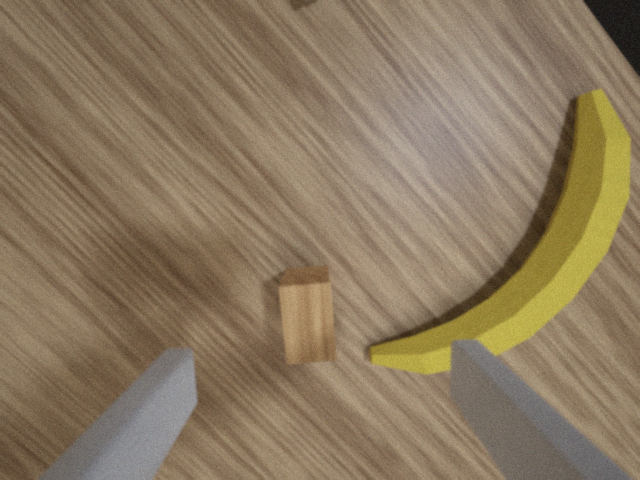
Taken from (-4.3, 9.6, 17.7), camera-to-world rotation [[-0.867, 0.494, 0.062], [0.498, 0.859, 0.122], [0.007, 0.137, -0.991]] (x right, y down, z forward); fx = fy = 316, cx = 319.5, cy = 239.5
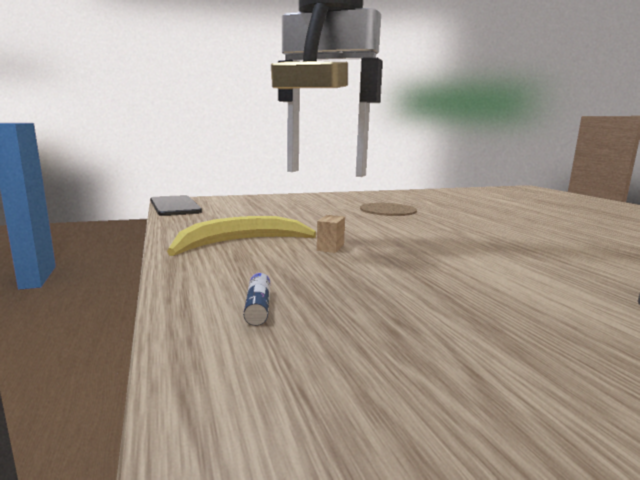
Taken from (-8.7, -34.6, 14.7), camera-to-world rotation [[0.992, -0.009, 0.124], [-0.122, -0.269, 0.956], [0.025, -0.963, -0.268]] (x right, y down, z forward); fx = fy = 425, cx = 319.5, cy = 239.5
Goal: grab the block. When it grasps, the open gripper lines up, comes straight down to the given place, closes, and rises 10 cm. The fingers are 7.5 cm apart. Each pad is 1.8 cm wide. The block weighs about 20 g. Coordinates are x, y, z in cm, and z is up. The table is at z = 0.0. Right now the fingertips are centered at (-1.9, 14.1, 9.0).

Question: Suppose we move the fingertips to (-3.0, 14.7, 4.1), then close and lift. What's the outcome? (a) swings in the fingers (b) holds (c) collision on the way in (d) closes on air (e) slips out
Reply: d
